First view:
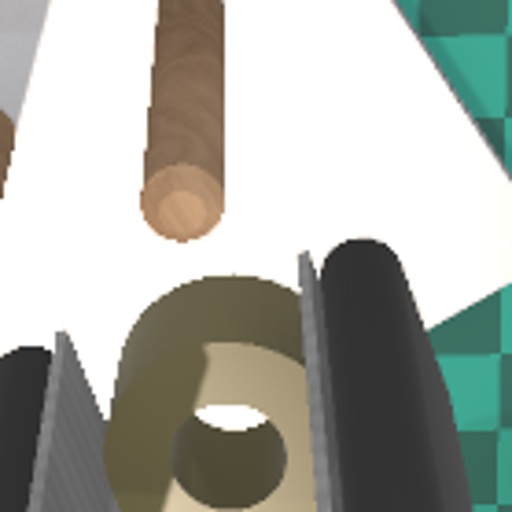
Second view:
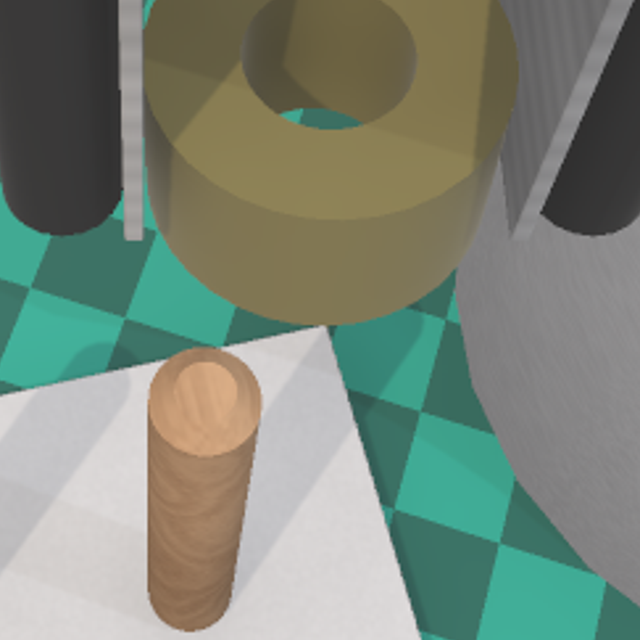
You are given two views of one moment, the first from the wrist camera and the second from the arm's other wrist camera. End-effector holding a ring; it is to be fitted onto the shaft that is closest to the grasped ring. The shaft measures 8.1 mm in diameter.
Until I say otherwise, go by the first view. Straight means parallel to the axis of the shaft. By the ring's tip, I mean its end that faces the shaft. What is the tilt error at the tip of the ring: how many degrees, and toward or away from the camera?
2° away from the camera

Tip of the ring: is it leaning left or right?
Right.

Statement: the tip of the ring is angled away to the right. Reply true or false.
true

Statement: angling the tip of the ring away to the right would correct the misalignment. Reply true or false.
false

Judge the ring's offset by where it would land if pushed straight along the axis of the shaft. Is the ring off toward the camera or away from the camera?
toward the camera

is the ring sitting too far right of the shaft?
yes

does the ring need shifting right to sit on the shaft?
no
